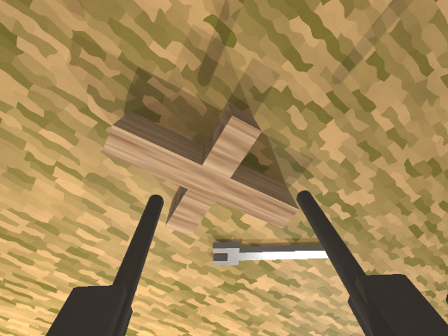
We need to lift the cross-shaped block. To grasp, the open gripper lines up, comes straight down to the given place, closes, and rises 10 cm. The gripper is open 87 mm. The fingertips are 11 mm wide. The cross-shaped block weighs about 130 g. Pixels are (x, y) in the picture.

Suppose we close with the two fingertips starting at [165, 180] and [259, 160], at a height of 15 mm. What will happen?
It's held firmly, and lifts cleanly.
